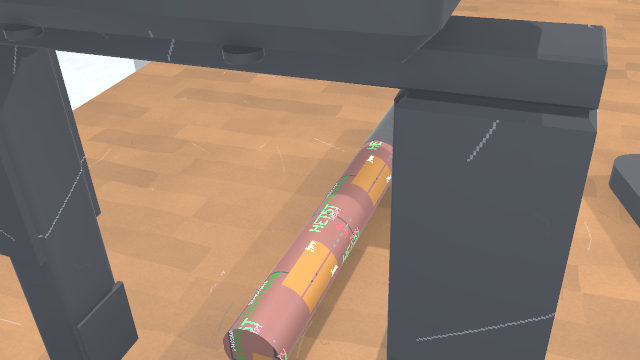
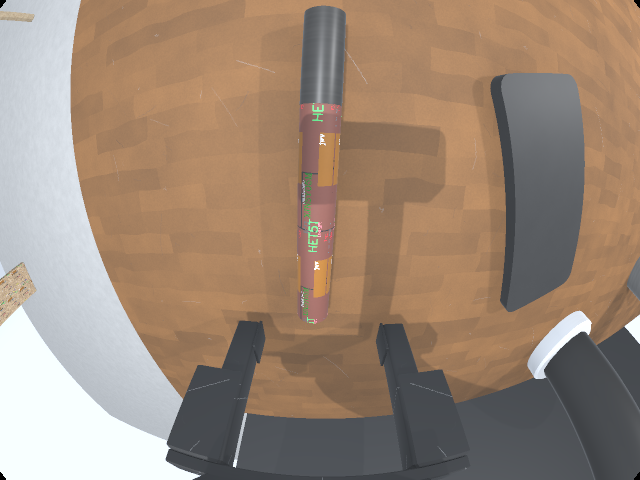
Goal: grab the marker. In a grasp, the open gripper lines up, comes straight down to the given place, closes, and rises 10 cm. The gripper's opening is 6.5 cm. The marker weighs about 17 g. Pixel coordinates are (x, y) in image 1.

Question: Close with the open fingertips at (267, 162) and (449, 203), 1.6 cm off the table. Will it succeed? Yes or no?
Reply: No
